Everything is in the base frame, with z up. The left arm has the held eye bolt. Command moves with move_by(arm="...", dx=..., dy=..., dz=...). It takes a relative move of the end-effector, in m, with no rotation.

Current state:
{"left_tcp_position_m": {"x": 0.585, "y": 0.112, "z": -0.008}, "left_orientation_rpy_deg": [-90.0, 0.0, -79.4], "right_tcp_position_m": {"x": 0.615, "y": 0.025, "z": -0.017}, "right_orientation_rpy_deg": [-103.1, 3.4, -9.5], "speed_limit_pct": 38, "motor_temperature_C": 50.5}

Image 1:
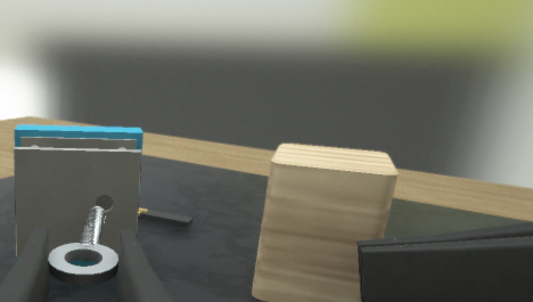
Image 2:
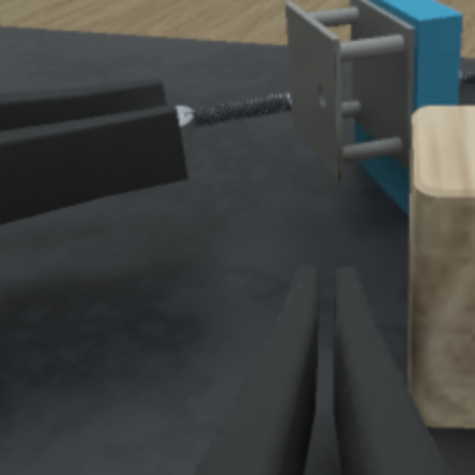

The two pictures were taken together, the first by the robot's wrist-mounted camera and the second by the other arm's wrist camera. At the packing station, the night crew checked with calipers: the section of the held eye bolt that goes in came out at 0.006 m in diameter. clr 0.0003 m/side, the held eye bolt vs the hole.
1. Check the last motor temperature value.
50.5 C
